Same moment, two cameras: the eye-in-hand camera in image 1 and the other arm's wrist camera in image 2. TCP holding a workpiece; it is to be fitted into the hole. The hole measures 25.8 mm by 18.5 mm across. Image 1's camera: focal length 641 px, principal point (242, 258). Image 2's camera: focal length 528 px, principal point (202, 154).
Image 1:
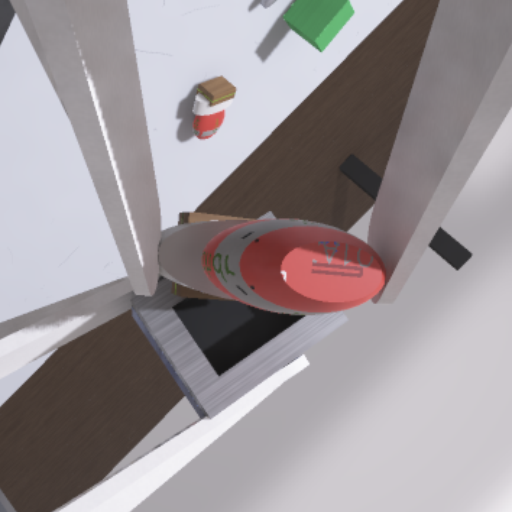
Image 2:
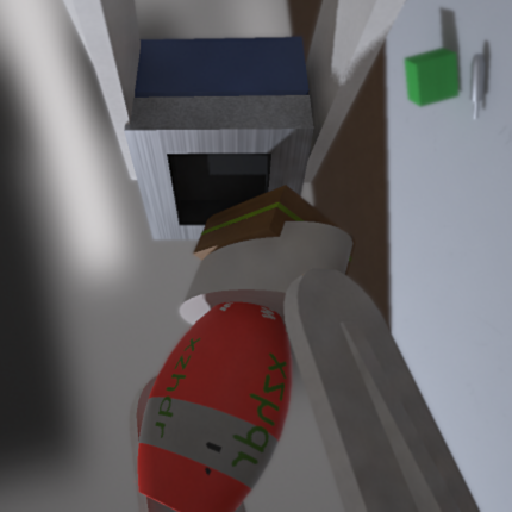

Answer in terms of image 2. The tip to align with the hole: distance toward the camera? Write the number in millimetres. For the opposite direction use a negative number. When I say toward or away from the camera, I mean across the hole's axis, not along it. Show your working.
Image 2: tip at (278, 224), hole at (220, 192)
Image 1: tip at (227, 257), hole at (242, 309)
Let g be the gap along the axis, d the offset away from image 2's camera, and s the offset to the right in image 2
s ≈ 10.9 mm
In image 2 it looks 5.9 mm out along the axis: 0.84 g + 0.54 d - 0.03 s = 5.9
In image 1 it looks 6.6 mm out along the axis: 0.23 g + 0.95 d + 0.23 s = 6.6
Solving: g = 5.5 mm, d = 3.0 mm
So: +3.0

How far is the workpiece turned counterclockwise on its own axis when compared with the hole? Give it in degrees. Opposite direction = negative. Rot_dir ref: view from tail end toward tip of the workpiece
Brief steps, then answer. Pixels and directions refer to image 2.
Across its tip, its midline runs from (246, 201) to (308, 247)
Matched to the hole, that would run from (237, 211) to (320, 238)
So it's rolled about 37° clockwise
So: -37

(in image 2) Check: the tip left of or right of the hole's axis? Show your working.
Tip at (278, 224), hole at (220, 192)
Gap along the axis ≈ 5.5 mm
Pushed straight in, it lands at (276, 200)
Its miss has a component of 55.8 px right
Scale that way ≈ 5.11 px/mm
Offset = 55.8 / 5.11 = 10.9 mm
So: Right

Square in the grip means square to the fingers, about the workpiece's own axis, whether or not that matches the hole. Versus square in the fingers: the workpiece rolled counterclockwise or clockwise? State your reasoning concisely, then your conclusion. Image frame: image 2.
Across its tip, its midline runs from (246, 201) to (308, 247)
Square in the fingers, that would run from (244, 201) to (310, 246)
So it's rolled about 4° clockwise
So: Clockwise

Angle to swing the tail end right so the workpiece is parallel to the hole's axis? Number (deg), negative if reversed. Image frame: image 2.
+21

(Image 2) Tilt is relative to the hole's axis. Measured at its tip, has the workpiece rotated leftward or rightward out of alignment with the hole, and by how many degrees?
Rightward, 21°

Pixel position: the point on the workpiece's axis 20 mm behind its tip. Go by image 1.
(261, 262)

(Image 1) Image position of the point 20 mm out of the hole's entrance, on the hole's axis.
(257, 291)

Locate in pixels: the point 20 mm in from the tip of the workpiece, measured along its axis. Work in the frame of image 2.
(243, 321)

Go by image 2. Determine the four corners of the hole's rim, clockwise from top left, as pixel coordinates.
(166, 153), (271, 152), (265, 225), (179, 225)

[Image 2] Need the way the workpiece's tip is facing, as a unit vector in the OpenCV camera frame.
[0.38, -0.75, 0.54]

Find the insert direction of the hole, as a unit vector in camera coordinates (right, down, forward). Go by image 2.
[0.03, -0.80, 0.60]

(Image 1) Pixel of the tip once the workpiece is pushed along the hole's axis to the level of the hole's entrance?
(224, 263)
